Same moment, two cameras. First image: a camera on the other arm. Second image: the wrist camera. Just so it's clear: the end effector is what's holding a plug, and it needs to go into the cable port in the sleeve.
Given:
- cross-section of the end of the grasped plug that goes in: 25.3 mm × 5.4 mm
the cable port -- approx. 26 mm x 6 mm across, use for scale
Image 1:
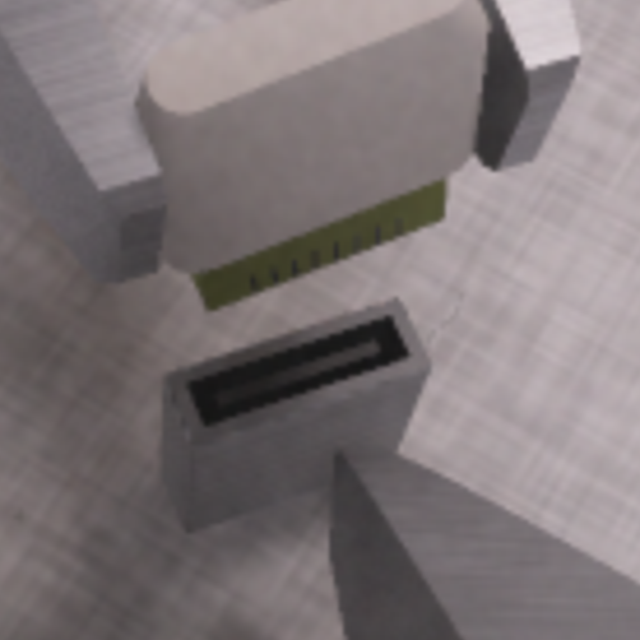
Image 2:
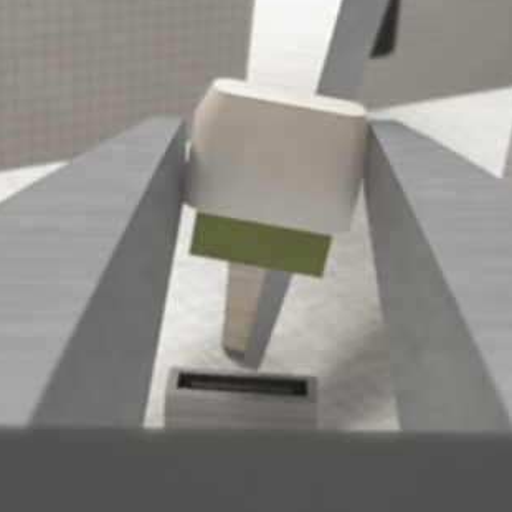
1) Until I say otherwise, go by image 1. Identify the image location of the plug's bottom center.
(316, 246)

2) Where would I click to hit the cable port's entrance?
(298, 370)

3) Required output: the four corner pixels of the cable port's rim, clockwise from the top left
(185, 382), (390, 314), (411, 357), (203, 427)

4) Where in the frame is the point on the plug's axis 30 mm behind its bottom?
(306, 55)

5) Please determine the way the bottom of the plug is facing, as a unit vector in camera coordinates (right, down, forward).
[0.13, 0.36, 0.92]

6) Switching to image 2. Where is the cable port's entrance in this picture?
(242, 384)

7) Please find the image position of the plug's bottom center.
(255, 260)

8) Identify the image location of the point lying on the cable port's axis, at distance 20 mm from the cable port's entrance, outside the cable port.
(248, 294)

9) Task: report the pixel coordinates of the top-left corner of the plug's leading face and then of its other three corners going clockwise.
(190, 241), (321, 264), (322, 279), (188, 255)

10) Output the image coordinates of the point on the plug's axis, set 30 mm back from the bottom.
(286, 113)

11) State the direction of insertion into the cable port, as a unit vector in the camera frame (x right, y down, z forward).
[-0.07, 0.94, 0.34]

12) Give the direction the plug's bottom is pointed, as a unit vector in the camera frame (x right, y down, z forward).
[-0.19, 0.90, 0.40]

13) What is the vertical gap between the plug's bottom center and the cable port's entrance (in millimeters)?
27.5 mm

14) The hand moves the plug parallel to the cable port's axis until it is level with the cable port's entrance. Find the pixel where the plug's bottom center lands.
(247, 385)

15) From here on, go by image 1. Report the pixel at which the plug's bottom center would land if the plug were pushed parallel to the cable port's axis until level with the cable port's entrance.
(289, 368)

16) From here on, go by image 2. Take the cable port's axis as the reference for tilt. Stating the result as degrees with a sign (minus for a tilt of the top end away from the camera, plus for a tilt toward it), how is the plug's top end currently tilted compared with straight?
+3°

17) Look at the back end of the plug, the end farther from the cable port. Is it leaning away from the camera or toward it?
Toward it

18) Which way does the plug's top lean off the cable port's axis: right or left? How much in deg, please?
Right, 7 degrees

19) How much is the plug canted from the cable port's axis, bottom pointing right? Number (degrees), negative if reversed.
-7

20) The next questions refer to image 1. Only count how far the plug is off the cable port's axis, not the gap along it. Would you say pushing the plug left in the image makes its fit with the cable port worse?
Yes

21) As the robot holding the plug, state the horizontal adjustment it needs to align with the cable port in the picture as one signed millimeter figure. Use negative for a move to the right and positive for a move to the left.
-1.1 mm
